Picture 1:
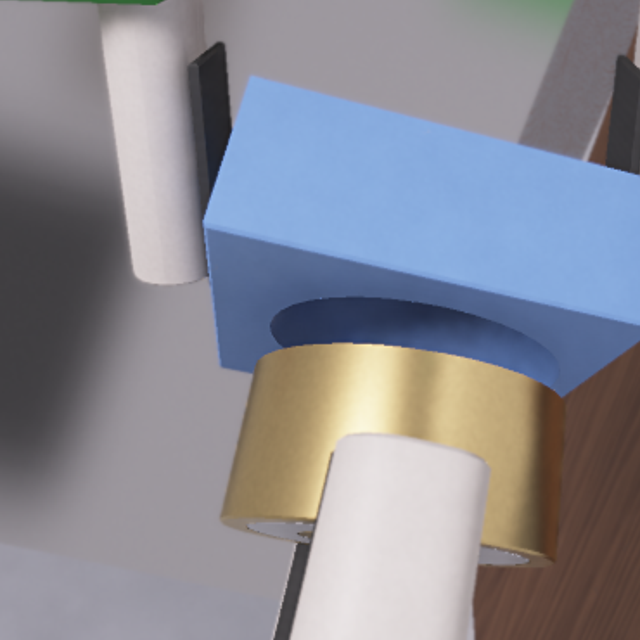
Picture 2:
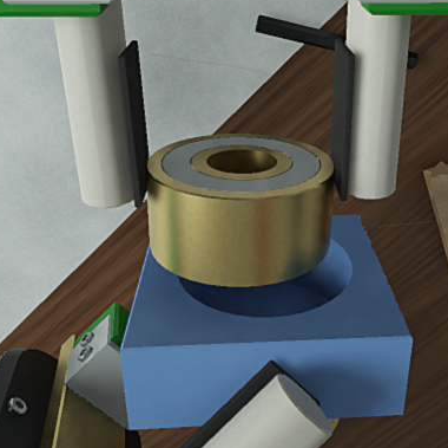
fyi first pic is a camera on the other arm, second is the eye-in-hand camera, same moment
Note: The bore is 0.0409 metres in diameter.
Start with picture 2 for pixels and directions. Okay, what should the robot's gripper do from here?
Move the held ball bearing 5.6 mm right. Then slide it straight in.
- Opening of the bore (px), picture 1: [415, 355]
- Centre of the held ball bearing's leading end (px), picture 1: [411, 394]
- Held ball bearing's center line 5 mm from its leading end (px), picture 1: [405, 432]
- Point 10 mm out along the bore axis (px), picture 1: [402, 425]
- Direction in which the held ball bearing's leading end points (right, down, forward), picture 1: [0.11, -0.90, 0.43]
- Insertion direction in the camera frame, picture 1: [0.13, -0.88, 0.45]
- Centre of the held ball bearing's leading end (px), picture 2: [241, 238]
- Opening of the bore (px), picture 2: [265, 263]
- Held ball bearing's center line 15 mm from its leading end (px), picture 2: [241, 177]
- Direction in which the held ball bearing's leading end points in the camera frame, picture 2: [-0.04, 0.93, 0.36]
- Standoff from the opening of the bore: 7.1 mm
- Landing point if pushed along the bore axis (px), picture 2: [241, 264]
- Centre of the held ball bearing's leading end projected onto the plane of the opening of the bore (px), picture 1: [420, 343]
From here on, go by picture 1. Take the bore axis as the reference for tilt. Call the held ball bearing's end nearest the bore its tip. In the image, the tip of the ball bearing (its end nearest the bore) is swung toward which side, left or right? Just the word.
left
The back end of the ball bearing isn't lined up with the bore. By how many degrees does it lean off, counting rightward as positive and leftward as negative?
+2°
